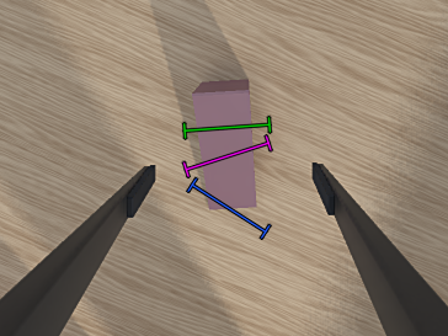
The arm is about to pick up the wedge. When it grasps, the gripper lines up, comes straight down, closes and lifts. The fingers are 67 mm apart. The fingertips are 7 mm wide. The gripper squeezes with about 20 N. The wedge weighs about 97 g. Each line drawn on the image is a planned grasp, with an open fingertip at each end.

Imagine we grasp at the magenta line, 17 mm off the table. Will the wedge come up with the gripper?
Yes
